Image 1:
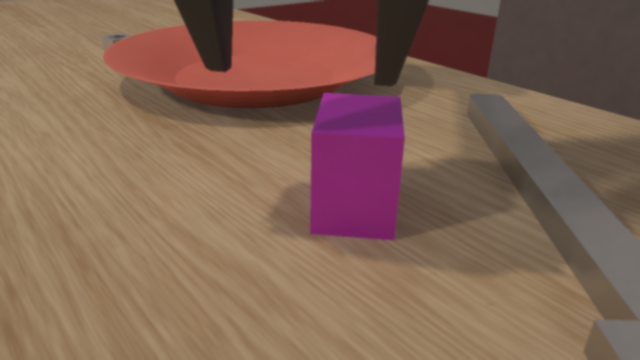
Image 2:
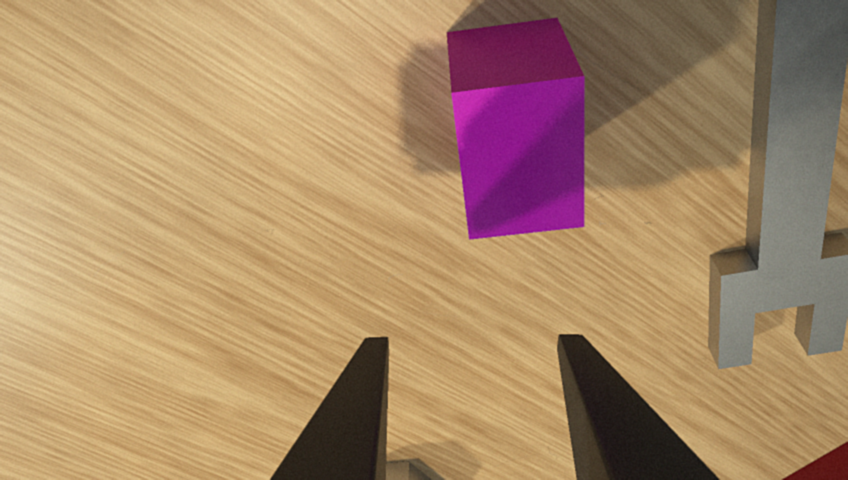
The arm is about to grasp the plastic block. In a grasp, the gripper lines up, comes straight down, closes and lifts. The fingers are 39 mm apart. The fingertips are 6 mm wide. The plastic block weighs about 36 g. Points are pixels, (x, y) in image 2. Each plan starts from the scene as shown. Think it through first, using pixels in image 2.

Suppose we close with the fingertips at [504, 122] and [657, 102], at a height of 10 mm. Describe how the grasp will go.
Way in: a finger hits the plastic block at [513, 165].
Answer: A finger hits the plastic block on the way in.

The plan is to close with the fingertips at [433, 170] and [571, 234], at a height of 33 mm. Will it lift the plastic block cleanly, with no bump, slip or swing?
Way in: clear.
The fingers overlap it by 3 mm from their tips.
They meet a corner or a slope.
That's too steep for friction to hold.
Answer: No.

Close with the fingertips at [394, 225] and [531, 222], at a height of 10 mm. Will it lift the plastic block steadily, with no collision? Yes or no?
Way in: clear.
Between the pads: nothing. They close 11 mm to the side of it.
Answer: No

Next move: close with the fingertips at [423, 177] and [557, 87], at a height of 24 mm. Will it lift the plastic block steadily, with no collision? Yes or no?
Way in: a finger hits the plastic block at [572, 118].
Answer: No
